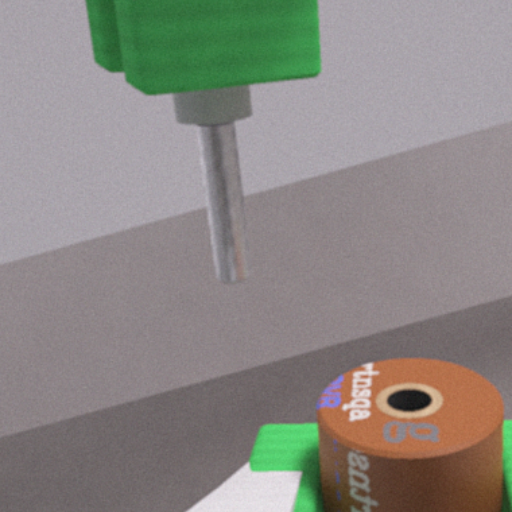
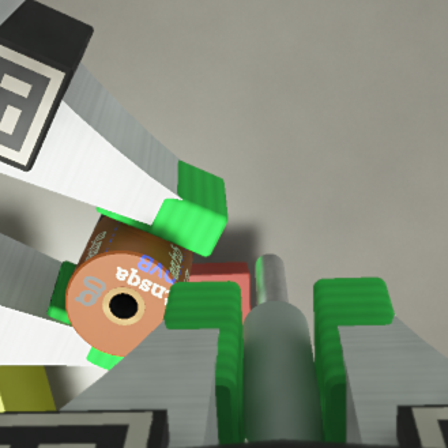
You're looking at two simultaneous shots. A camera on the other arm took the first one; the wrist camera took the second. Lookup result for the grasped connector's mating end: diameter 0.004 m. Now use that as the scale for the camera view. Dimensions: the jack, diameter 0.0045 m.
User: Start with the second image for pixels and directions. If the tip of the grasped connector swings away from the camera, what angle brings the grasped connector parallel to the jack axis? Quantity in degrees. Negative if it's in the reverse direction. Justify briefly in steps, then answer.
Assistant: If it were straight, the grasped connector would be seen about 26° from end-on
It's seen about 25° from end-on
Its back end leans 26 - 25 = 1° toward the camera, so its tip points away from the camera
=> -1

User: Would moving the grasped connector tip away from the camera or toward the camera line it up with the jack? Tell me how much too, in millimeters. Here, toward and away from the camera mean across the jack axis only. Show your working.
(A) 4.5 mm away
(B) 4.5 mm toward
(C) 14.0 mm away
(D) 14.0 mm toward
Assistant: The second image: tip at [269, 265], jack at [123, 306]
The first image: tip at [235, 279], jack at [409, 400]
Let g be the gap along the axis, d the offset away from the second image's camera, and s the offset to the right in the second image
s ≈ 19.8 mm
In the second image it looks -11.2 mm out along the axis: 0.49 g + 0.86 d - 0.13 s = -11.2
In the first image it looks 13.6 mm out along the axis: 0.86 g + 0.15 d + 0.49 s = 13.6
Solving: g = 7.0 mm, d = -14.0 mm
=> C

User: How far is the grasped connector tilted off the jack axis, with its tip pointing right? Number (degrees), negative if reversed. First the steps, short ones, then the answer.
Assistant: Tip at [269, 265]
30 mm back along its center line: [280, 388]
If it were straight, that would be at [271, 389]
The difference has a component of 8.4 px right
At about 9.55 px/mm, that's 8.4 / 9.55 = 0.9 mm
Its back end leans asin(0.9 / 30) = 2° that way, so its tip points left
=> -2

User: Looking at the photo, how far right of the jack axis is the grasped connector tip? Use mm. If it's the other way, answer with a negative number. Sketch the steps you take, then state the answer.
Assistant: Tip at [269, 265], jack at [123, 306]
Gap along the axis ≈ 6.9 mm
Pushed straight in, it lands at [269, 244]
Its miss has a component of 133.2 px right
Scale that way ≈ 6.74 px/mm
Offset = 133.2 / 6.74 = 19.8 mm
=> +19.8

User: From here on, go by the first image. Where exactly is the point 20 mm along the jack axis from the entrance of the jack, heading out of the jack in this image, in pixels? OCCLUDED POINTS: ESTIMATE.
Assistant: [404, 201]

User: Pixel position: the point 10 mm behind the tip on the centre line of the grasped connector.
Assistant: [224, 192]

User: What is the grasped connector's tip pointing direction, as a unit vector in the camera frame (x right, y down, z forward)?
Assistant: [0.06, 0.93, 0.37]

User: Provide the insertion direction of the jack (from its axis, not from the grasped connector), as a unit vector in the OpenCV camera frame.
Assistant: [0.04, 0.92, 0.39]

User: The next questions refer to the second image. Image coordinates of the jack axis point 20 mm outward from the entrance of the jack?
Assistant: [99, 380]

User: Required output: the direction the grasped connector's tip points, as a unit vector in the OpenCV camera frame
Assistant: [0.02, -0.30, 0.95]

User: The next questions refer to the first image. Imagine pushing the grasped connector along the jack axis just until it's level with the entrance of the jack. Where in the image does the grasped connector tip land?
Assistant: [241, 335]

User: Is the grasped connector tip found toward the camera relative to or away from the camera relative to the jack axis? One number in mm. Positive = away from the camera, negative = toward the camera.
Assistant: +17.2

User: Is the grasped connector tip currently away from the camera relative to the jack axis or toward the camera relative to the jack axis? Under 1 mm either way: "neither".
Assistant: Away

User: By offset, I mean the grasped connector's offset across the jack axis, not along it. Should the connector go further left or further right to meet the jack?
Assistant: right

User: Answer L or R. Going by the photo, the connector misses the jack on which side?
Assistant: L
